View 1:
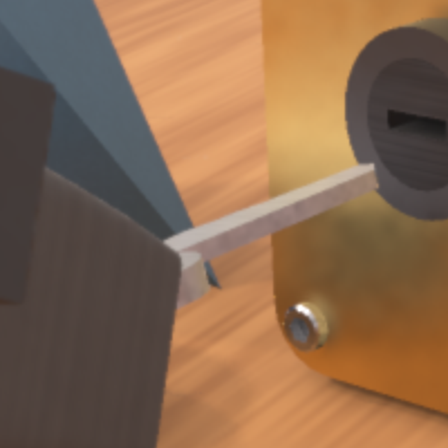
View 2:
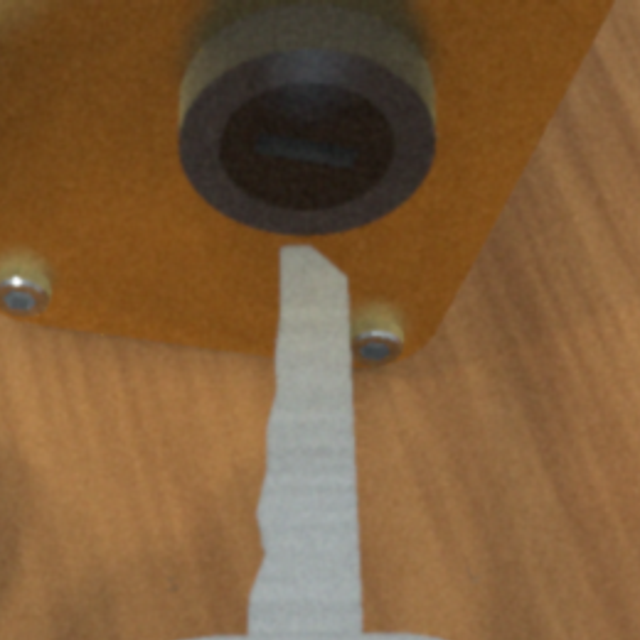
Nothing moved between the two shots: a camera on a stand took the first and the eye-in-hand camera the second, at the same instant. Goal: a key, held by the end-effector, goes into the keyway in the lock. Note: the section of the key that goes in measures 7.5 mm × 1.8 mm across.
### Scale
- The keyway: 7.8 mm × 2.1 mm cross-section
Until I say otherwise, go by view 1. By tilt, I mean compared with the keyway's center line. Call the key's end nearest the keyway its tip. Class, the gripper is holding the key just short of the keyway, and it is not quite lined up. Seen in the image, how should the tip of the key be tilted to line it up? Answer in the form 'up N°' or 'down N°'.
down 2.4°
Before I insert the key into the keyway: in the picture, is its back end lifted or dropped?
Dropped
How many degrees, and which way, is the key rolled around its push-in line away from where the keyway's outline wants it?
13.9° counterclockwise.
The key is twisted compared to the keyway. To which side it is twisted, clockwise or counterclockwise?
Counterclockwise
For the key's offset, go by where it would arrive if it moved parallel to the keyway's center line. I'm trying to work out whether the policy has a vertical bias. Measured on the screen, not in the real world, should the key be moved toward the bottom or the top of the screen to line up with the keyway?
Top
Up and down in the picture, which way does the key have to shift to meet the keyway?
Up
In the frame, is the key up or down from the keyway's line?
It's down from the line in the frame.
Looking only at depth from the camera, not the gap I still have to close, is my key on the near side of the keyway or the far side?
It's on the far side.
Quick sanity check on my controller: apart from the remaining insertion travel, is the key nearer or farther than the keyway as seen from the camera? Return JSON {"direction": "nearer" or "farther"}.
{"direction": "farther"}
